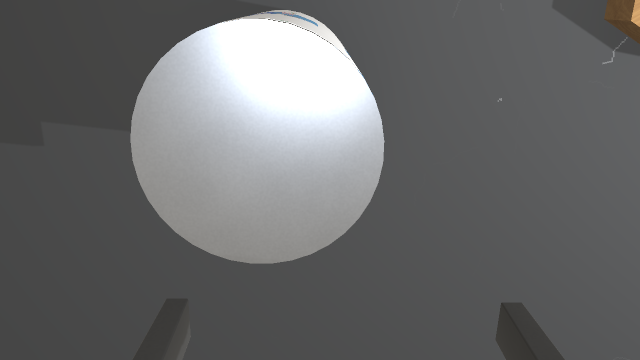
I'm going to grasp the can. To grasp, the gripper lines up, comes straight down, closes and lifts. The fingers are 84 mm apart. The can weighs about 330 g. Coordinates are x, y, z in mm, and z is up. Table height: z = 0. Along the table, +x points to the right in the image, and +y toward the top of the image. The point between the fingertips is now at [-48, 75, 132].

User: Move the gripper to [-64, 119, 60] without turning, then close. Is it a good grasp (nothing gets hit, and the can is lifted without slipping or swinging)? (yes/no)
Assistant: yes

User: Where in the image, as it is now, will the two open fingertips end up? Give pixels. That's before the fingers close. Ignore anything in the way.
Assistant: [178, 104] and [403, 108]
